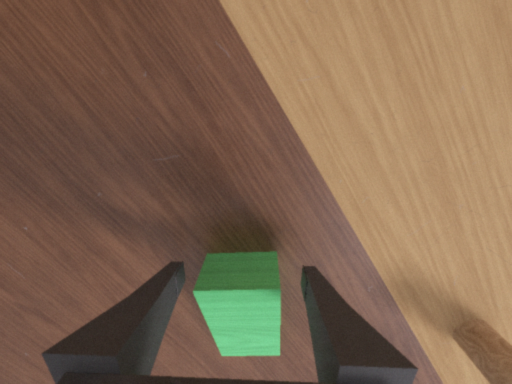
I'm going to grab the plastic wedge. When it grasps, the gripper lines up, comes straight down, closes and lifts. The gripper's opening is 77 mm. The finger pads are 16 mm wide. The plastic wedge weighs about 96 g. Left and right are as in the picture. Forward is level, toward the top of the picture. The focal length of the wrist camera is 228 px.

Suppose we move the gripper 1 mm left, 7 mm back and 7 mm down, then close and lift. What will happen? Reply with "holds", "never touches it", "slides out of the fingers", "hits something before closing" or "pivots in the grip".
holds
